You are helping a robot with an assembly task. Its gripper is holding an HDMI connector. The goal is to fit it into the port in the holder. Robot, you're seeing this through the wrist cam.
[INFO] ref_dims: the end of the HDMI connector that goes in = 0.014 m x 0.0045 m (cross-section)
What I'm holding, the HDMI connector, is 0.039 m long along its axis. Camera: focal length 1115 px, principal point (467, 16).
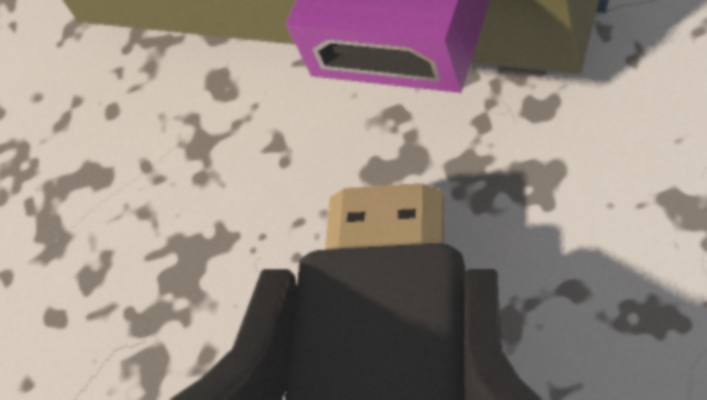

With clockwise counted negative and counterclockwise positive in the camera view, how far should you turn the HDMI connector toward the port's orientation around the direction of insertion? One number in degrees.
+4°

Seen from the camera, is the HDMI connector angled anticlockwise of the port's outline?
No

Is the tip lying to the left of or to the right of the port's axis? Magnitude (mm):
Right, 6.9 mm

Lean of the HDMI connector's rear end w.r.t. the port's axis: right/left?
Right

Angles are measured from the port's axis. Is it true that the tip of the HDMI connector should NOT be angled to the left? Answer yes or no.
yes

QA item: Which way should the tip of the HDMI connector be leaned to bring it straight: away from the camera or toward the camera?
The tip should be leaned 6° toward the camera.

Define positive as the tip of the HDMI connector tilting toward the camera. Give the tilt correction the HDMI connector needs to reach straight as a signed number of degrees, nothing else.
6

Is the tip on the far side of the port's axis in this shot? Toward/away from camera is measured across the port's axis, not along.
Yes
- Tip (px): (386, 193)
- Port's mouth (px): (374, 59)
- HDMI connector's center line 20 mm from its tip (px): (377, 349)
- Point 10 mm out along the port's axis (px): (348, 128)
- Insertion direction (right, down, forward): [0.25, -0.77, 0.59]
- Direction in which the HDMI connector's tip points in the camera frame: [0.00, -0.77, 0.64]
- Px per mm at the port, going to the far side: 4.4
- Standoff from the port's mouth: 10.5 mm
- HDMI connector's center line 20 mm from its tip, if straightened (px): (334, 346)
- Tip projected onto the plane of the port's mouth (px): (410, 123)
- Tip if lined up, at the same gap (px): (346, 131)
